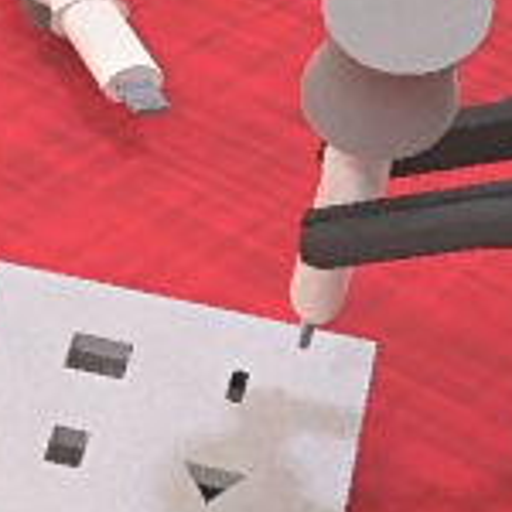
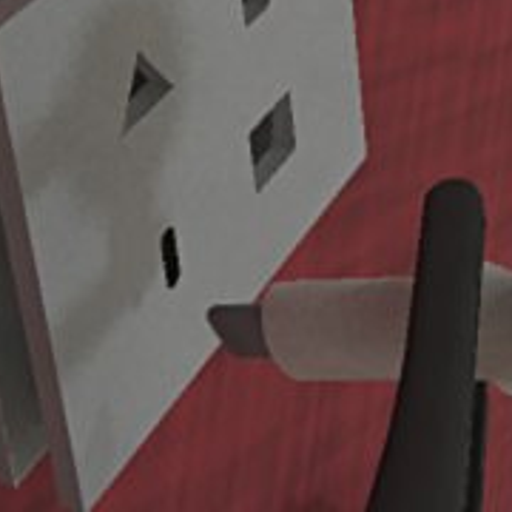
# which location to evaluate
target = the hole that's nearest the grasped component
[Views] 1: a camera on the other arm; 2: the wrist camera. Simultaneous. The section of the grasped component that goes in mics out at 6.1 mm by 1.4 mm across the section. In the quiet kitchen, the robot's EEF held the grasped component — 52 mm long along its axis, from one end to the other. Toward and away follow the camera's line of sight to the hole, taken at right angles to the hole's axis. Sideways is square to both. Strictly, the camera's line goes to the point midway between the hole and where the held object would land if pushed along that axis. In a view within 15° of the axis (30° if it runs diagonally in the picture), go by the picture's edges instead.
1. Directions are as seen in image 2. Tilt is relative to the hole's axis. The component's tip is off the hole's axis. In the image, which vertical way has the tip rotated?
Down

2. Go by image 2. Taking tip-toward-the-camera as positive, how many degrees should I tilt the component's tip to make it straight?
14 degrees

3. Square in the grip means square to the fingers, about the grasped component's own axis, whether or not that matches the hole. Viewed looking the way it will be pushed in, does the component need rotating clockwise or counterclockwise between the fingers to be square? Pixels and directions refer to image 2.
clockwise

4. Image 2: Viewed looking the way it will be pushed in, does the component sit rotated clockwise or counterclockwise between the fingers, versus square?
counterclockwise

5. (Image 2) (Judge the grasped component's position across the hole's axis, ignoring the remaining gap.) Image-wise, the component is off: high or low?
Low

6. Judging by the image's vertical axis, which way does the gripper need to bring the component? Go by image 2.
Up

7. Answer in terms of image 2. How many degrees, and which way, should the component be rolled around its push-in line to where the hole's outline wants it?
7° clockwise.

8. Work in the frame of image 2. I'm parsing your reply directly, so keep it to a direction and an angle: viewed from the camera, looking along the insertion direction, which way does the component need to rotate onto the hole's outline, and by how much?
clockwise 7°

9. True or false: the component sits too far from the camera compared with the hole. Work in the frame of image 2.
False

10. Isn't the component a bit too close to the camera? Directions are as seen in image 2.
Yes
